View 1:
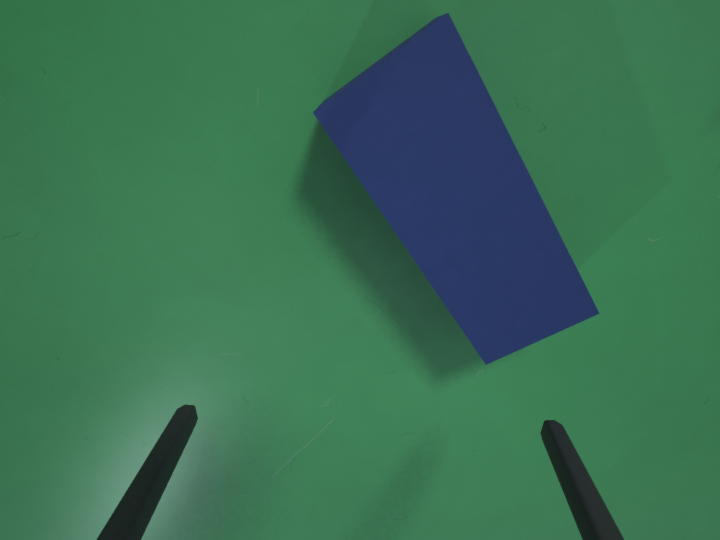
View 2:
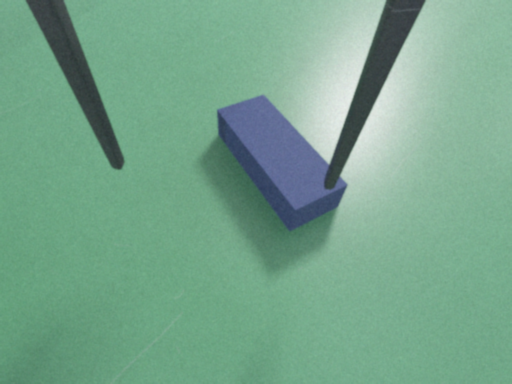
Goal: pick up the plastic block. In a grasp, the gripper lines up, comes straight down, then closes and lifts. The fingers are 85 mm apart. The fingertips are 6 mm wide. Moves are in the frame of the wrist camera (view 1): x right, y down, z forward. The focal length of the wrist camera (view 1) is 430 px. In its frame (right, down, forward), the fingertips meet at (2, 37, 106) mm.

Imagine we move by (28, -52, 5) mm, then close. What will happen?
It's held firmly, and lifts cleanly.

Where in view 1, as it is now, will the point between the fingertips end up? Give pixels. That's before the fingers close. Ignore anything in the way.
(475, 212)

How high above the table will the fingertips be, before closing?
11 mm

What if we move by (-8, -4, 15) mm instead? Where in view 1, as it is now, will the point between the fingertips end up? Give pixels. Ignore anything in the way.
(338, 387)

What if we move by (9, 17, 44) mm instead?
(389, 423)

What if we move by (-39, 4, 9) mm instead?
(218, 424)

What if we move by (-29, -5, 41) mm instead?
(279, 364)
